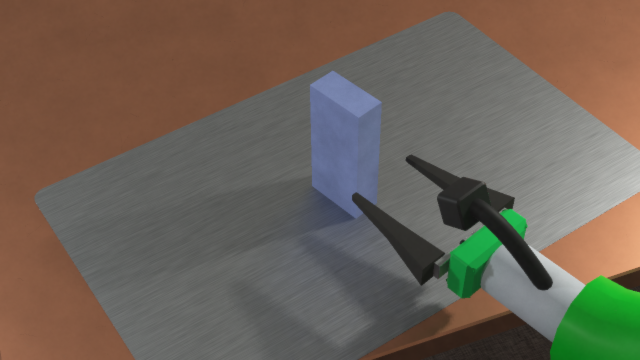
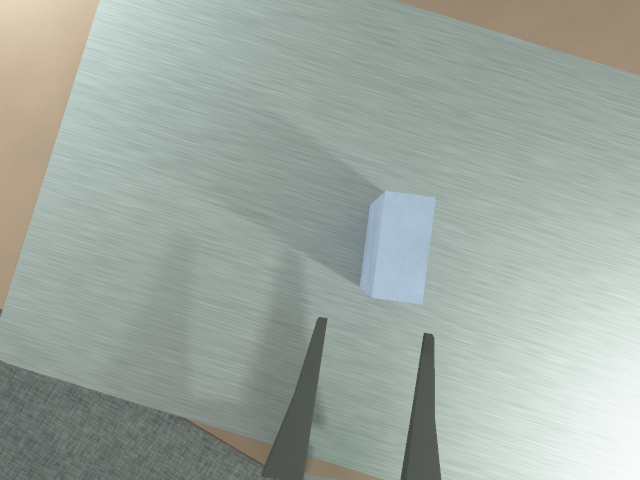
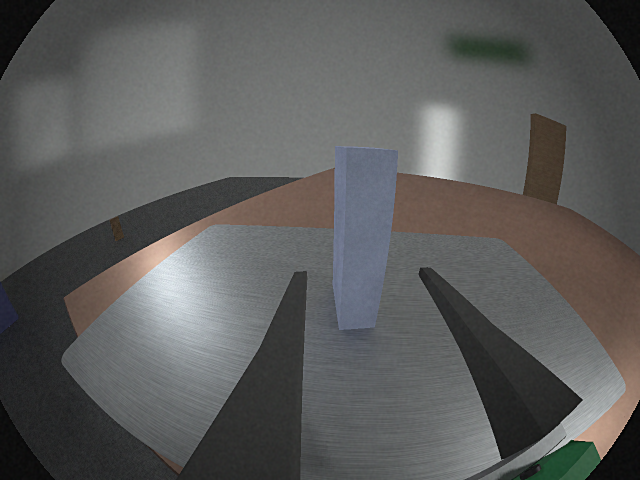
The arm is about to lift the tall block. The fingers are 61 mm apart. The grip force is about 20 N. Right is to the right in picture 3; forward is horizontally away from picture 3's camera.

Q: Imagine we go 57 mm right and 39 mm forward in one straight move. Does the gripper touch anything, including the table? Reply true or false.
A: true
